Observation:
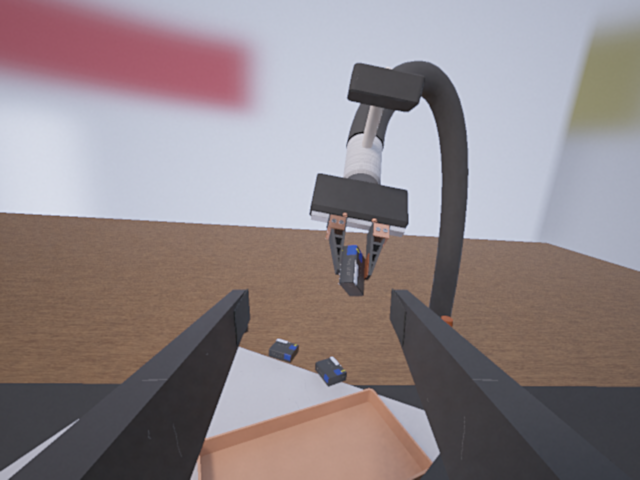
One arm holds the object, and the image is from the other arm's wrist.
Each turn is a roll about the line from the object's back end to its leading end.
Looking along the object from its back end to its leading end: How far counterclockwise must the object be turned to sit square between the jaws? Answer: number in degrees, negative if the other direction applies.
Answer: 30
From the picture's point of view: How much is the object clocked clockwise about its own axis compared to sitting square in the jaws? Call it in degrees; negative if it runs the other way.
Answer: -30
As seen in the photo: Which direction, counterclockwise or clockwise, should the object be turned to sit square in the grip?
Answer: clockwise
